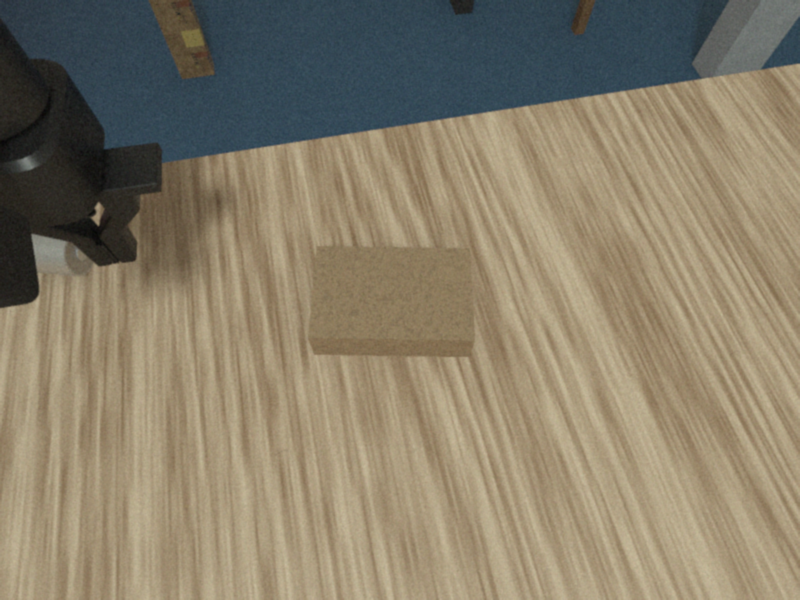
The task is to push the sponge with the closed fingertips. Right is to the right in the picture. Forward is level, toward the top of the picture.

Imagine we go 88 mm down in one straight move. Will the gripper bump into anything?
Yes
